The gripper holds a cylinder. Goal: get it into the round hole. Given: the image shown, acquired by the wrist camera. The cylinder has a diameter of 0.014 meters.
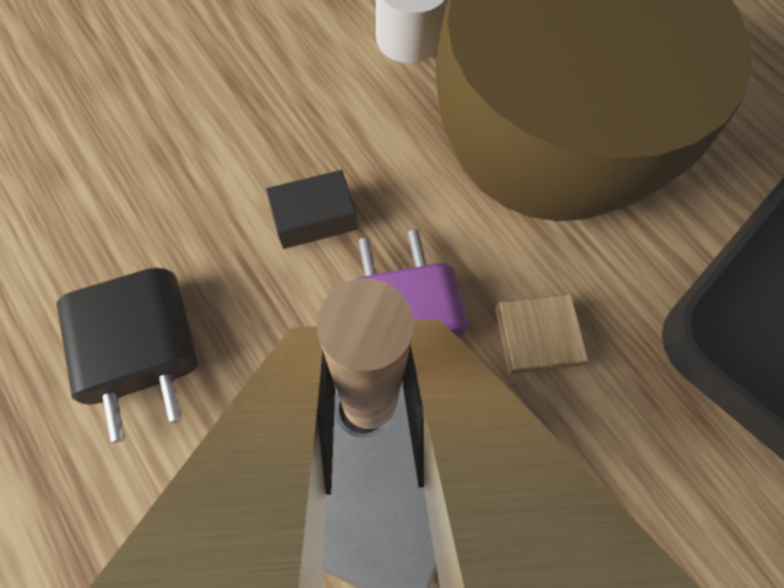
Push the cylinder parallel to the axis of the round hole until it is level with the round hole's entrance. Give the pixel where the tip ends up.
(370, 413)
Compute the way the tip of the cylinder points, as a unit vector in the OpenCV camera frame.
[-0.03, 0.35, 0.94]
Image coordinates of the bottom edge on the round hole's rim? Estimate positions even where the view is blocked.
(362, 432)
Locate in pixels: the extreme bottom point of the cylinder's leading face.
(369, 428)
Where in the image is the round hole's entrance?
(363, 407)
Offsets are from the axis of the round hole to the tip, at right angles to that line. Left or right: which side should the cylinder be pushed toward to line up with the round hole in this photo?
left
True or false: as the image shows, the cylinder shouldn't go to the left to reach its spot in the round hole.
False
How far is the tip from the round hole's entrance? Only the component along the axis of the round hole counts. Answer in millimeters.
Unclear from nearly end-on: roughly 8 to 25 mm. A side view would help.
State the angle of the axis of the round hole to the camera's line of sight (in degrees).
9
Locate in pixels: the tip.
(369, 401)
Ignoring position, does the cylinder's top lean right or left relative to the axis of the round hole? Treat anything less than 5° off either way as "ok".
ok
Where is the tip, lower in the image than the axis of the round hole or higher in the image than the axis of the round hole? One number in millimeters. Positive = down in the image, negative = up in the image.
2
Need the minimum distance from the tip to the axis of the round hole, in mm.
3
